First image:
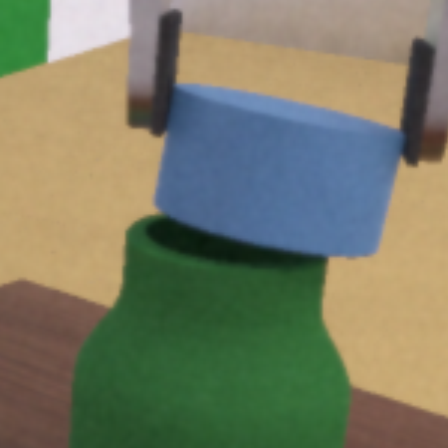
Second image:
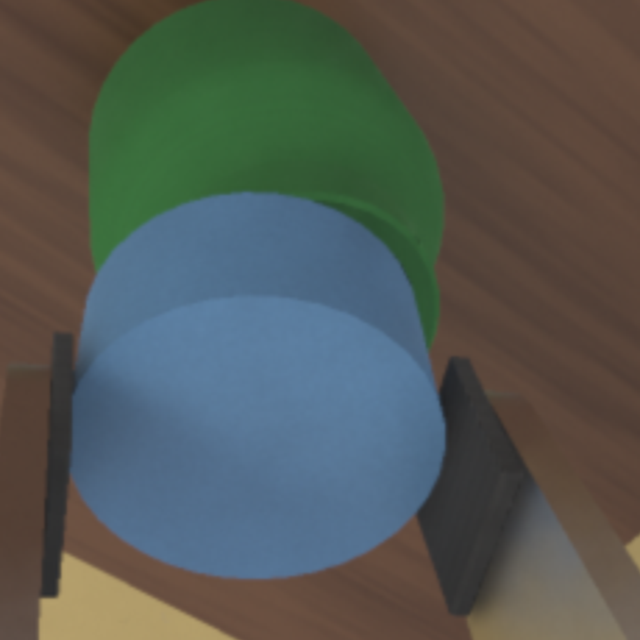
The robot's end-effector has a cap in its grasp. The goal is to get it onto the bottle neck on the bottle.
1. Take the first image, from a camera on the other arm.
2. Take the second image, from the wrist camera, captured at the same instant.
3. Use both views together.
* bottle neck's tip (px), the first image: (228, 237)
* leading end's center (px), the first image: (265, 226)
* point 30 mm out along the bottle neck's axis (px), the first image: (245, 70)
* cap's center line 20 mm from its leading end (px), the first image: (289, 115)
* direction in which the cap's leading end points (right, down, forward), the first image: [-0.21, 0.93, 0.31]
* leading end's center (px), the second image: (248, 336)
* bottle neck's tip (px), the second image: (296, 326)
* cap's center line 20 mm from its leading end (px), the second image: (251, 443)
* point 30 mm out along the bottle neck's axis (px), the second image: (342, 474)
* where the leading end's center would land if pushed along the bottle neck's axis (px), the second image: (245, 324)
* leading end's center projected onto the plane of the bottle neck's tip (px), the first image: (264, 241)
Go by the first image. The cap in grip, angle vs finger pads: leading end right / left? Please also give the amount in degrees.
left, 5°
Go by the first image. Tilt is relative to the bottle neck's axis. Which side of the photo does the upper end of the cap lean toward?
The right.
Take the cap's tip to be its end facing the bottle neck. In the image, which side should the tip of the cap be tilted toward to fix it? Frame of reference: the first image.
Right
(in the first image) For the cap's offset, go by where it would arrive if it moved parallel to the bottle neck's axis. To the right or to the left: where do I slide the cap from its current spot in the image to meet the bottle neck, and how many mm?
To the left, 6.6 mm
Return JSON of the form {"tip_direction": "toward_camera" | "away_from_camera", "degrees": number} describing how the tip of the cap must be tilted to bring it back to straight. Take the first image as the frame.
{"tip_direction": "away_from_camera", "degrees": 6}
